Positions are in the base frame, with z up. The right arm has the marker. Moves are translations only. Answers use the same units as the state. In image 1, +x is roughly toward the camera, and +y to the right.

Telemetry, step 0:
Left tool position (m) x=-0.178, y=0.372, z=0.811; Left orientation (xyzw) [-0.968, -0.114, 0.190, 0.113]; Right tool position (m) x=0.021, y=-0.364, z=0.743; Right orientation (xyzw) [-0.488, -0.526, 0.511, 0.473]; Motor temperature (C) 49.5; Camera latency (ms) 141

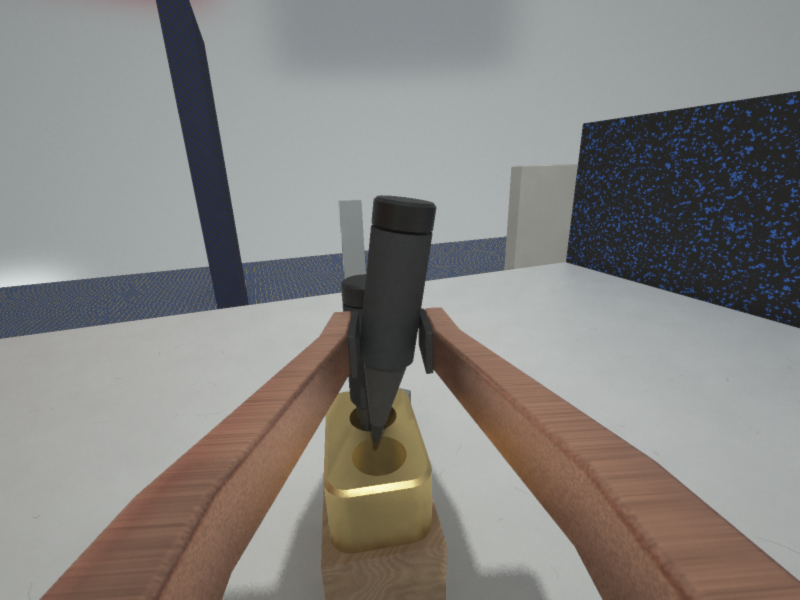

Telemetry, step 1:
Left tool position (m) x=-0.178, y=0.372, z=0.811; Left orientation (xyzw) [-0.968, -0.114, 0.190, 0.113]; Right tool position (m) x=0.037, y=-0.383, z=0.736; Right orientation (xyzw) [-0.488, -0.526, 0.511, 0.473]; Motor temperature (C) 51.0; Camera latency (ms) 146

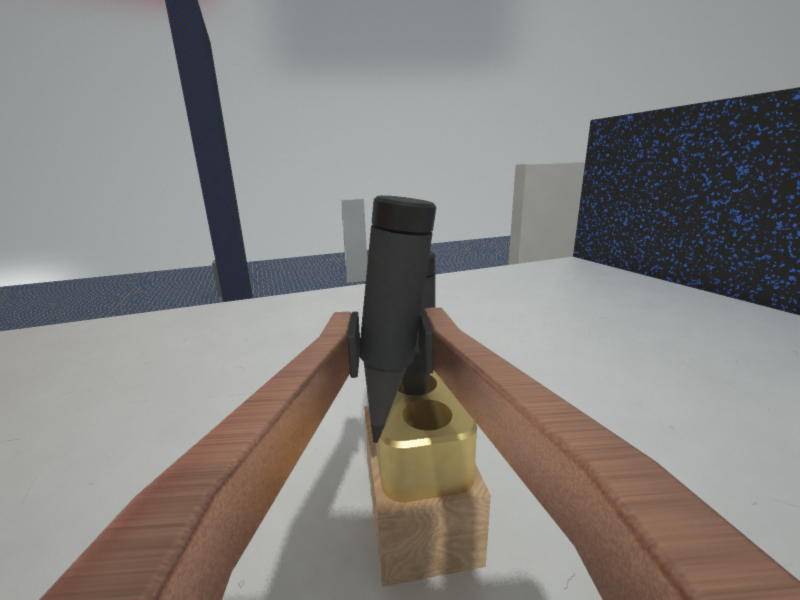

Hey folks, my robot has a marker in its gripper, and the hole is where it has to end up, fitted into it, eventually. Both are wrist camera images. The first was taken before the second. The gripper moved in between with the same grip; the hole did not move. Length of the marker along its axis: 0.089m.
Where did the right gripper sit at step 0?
x=0.021, y=-0.364, z=0.743
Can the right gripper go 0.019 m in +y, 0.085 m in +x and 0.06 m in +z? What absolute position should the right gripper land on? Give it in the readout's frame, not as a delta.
x=0.122, y=-0.364, z=0.796
